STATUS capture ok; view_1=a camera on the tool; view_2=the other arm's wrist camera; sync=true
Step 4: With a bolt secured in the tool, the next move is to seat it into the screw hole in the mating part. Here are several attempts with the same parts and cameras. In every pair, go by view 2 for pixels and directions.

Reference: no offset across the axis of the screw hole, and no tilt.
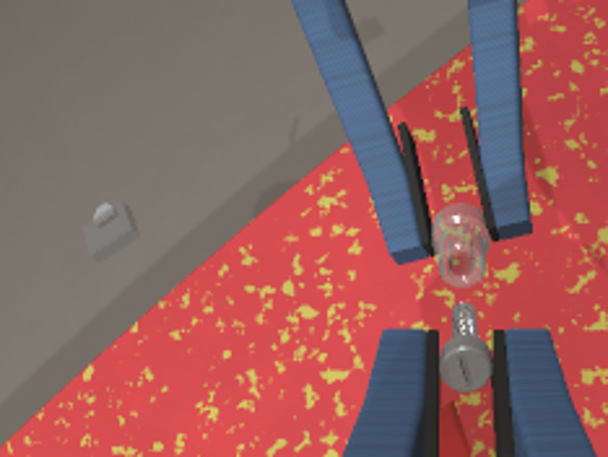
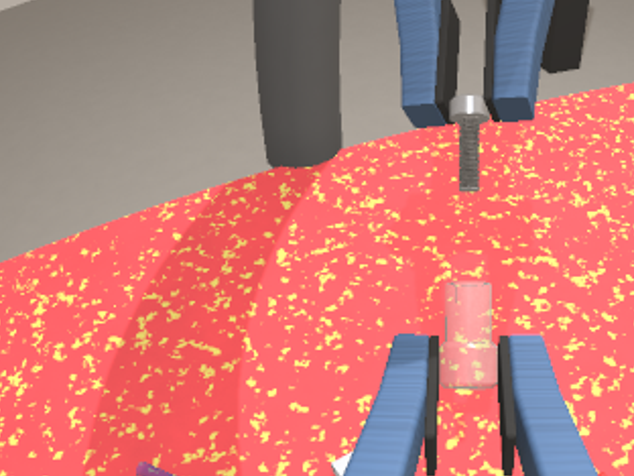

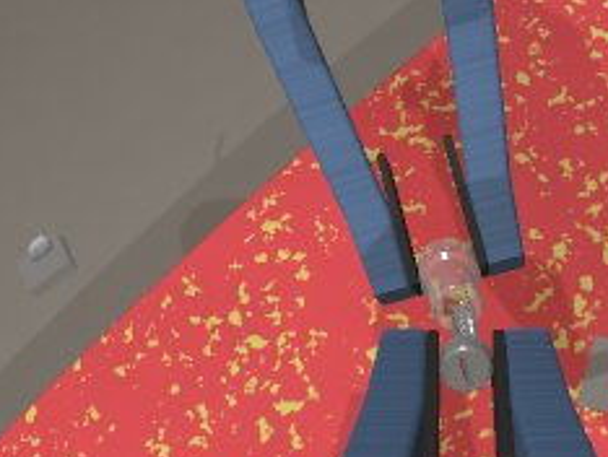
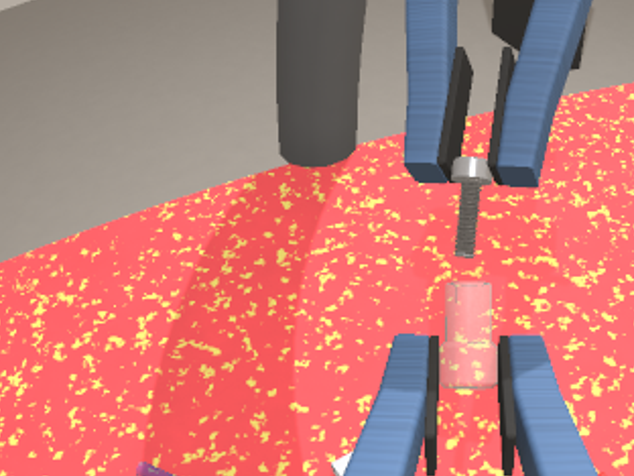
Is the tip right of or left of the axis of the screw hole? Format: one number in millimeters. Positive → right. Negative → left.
-1.1
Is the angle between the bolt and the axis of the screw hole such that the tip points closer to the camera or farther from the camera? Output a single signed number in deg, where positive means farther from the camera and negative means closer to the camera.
1
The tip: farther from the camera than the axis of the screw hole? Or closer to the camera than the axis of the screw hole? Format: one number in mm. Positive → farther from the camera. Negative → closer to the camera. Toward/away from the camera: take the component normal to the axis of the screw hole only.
-2.0
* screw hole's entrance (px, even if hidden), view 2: (468, 283)
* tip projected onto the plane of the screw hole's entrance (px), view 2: (464, 282)
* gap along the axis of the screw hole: 6.0 mm

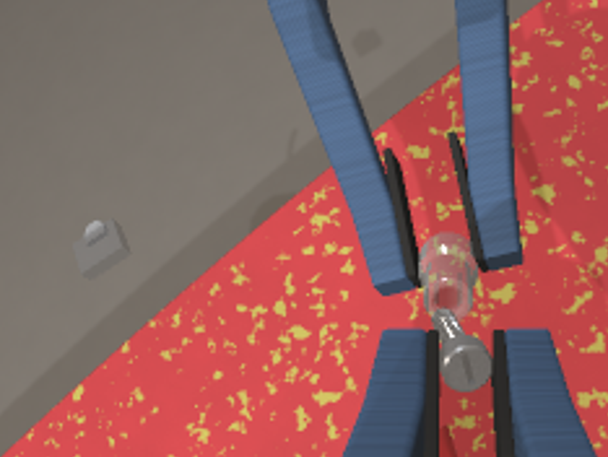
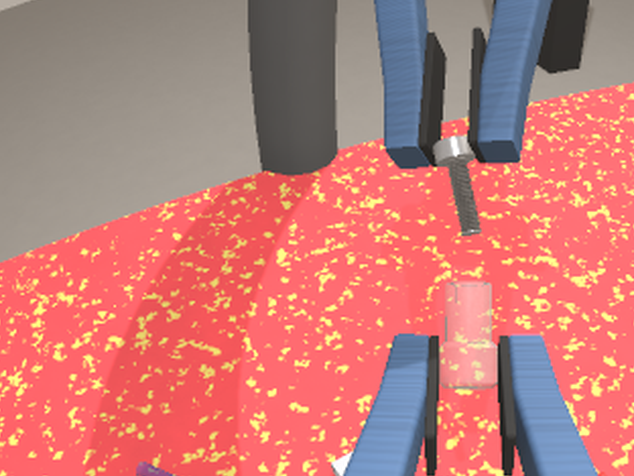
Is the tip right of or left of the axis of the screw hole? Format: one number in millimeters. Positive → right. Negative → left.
0.7
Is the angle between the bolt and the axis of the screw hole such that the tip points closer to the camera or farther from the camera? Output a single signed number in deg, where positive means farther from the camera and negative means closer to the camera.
0
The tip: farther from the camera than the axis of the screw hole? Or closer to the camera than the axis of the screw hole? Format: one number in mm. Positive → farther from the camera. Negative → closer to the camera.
-1.9
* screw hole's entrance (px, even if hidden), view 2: (468, 283)
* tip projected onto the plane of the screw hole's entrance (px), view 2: (471, 282)
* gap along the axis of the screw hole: 11.3 mm

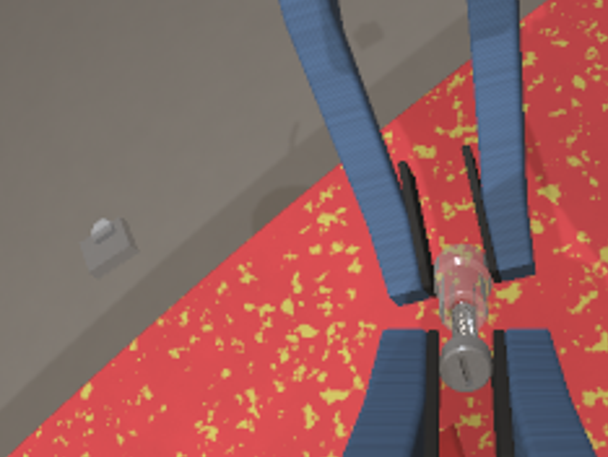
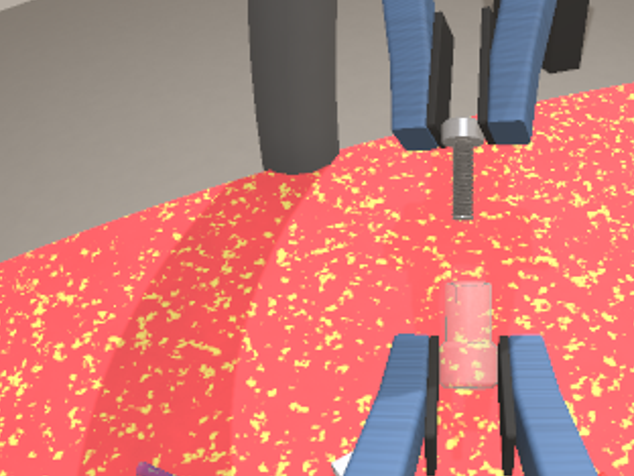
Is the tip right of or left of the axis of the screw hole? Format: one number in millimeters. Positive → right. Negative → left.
-1.5
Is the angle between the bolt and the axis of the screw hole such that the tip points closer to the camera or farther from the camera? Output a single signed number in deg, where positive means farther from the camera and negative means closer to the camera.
0
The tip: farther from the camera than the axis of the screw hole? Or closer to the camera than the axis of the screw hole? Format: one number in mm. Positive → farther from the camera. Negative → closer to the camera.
-7.2
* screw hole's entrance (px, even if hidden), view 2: (468, 283)
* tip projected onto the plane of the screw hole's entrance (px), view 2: (462, 280)
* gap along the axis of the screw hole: 13.7 mm

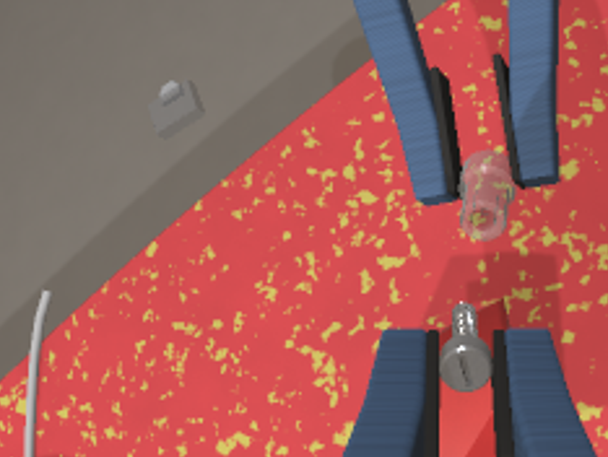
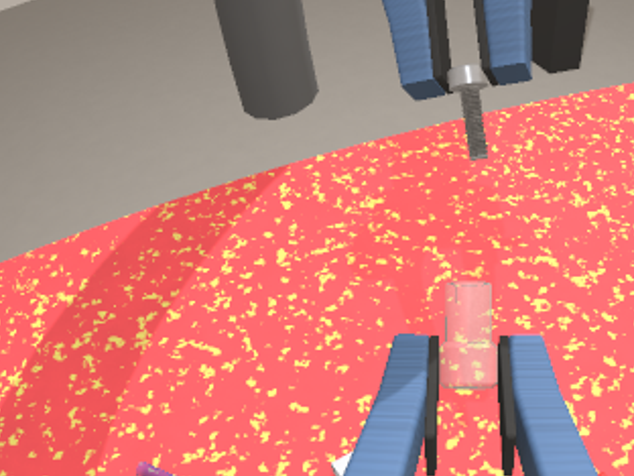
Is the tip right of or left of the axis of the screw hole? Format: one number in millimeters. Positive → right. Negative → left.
2.3
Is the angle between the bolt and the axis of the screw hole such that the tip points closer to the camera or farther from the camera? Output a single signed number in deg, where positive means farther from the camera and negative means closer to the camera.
8
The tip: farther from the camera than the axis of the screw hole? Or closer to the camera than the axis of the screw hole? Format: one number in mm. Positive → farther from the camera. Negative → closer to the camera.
2.4
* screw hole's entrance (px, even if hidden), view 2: (468, 283)
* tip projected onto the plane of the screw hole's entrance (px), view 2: (478, 284)
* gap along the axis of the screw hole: 30.3 mm
